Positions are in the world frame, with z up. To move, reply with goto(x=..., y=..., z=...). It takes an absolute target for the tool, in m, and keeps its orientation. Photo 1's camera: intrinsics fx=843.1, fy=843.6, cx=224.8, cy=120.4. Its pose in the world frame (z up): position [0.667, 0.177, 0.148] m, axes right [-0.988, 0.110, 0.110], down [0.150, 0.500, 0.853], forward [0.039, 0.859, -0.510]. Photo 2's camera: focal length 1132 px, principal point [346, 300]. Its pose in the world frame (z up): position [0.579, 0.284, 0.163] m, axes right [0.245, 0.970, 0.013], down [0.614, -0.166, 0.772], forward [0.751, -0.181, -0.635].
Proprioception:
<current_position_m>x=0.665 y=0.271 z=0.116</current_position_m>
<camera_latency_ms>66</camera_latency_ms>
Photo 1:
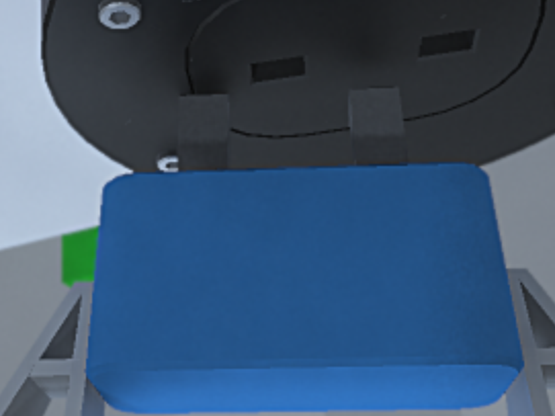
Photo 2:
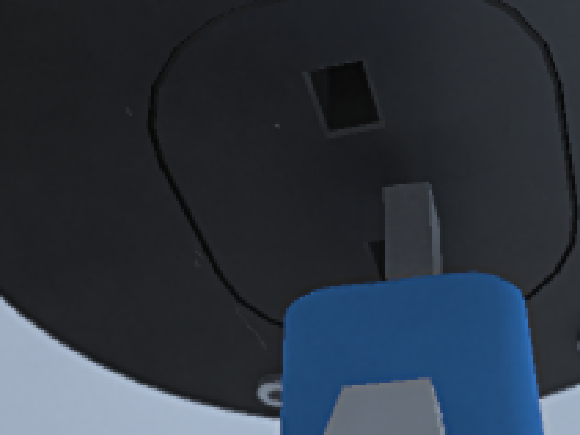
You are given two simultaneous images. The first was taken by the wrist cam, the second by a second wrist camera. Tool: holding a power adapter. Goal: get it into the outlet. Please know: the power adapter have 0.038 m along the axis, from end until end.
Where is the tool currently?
x=0.665 y=0.271 z=0.116
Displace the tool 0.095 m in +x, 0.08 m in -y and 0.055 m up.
goto(x=0.760, y=0.191, z=0.171)
